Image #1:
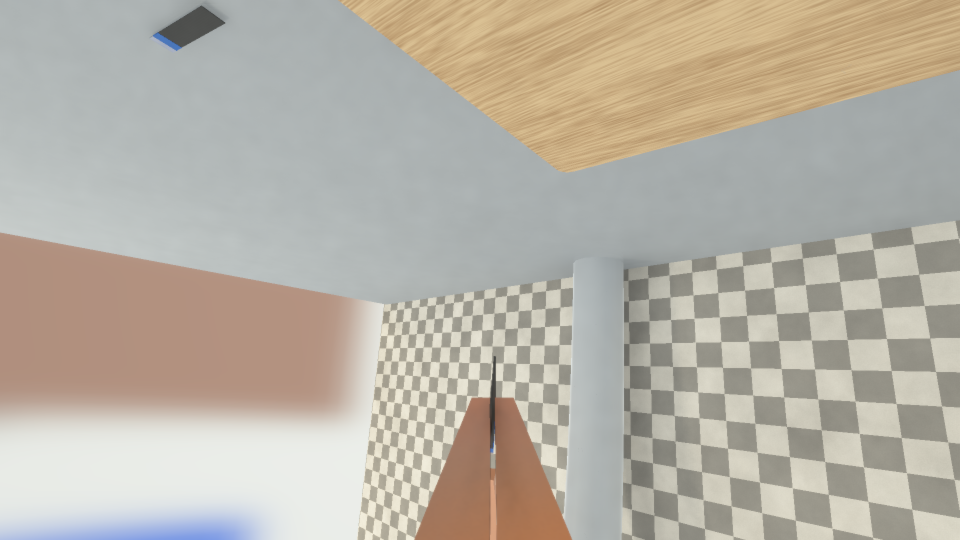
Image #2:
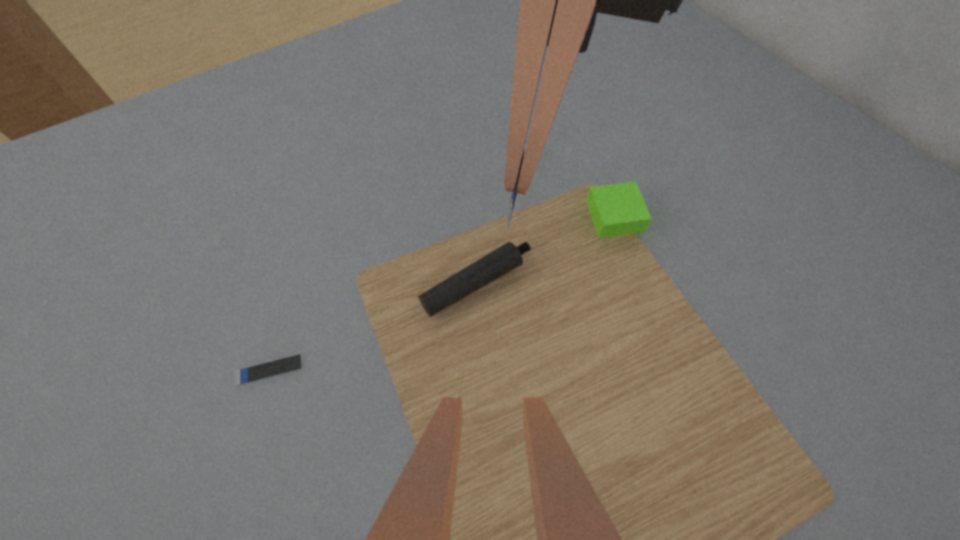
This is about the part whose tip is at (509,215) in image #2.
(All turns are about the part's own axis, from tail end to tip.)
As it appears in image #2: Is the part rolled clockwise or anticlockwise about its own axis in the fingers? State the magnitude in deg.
5° anticlockwise
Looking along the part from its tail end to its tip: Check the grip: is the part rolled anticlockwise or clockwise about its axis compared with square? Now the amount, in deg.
5° clockwise
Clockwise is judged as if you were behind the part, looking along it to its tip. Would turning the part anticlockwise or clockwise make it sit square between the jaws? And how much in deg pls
5° anticlockwise
